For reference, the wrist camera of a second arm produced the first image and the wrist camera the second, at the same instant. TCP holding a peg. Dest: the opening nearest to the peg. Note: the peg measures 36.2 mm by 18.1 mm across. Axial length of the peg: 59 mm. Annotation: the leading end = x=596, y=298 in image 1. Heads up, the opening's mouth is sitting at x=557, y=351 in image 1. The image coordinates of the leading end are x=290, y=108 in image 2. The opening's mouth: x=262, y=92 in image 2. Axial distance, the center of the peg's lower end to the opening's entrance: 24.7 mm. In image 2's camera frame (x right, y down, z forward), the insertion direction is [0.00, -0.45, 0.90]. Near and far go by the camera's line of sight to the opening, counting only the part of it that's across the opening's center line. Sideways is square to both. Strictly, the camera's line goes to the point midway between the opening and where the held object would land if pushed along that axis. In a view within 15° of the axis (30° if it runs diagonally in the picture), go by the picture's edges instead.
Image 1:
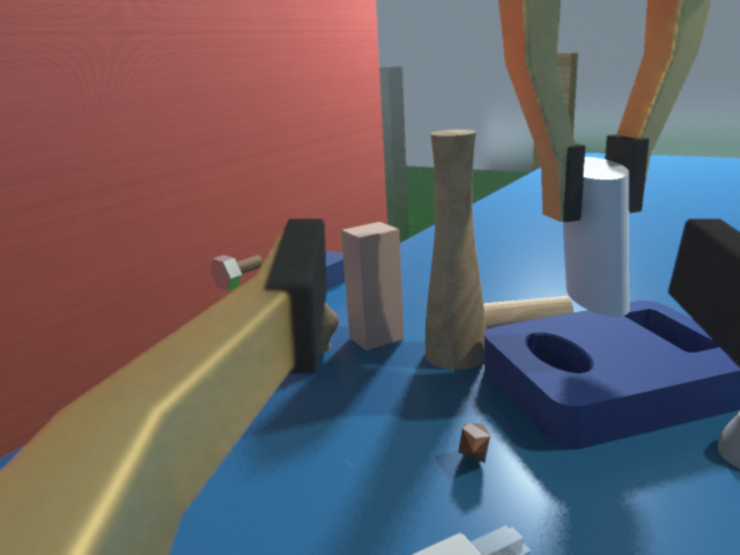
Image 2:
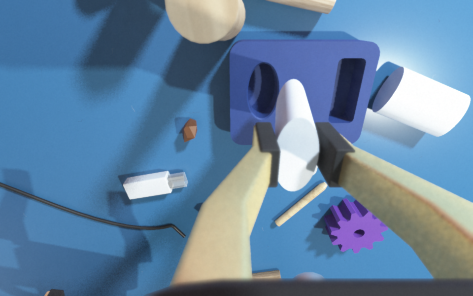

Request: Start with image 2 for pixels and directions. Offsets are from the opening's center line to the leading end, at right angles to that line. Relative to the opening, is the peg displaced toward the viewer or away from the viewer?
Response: Away from the viewer

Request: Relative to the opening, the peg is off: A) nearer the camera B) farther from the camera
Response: B

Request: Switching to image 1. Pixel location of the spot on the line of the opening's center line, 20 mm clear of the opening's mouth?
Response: x=560, y=310

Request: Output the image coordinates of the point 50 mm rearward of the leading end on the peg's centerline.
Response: x=592, y=188

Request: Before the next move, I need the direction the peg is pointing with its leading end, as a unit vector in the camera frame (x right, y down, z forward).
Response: [0.19, 0.88, 0.42]

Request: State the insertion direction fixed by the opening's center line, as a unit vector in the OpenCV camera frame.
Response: [0.06, 0.93, 0.35]

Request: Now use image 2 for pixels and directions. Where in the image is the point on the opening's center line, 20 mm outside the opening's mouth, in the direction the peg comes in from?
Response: x=265, y=100

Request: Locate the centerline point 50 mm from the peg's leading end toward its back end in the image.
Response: x=294, y=147

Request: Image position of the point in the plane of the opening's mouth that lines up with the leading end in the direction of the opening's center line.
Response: x=283, y=97

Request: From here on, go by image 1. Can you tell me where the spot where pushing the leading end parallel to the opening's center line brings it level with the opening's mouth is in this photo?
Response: x=592, y=349
